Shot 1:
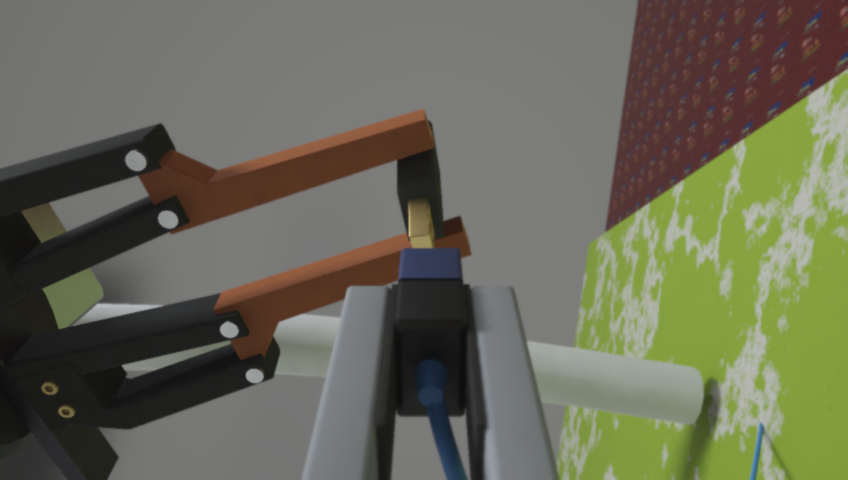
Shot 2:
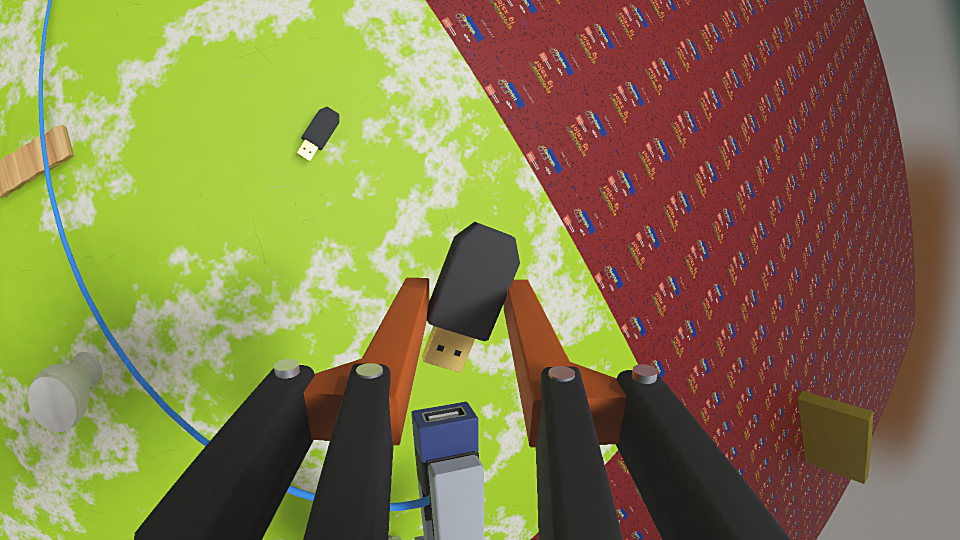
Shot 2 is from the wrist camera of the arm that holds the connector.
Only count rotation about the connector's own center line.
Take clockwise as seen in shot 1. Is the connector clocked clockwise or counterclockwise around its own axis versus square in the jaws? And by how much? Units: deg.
11 degrees clockwise
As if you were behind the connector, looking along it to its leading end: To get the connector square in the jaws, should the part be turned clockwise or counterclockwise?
Clockwise
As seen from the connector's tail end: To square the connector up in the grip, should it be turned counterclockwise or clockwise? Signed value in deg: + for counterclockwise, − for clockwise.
-11
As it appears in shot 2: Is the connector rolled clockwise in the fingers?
No
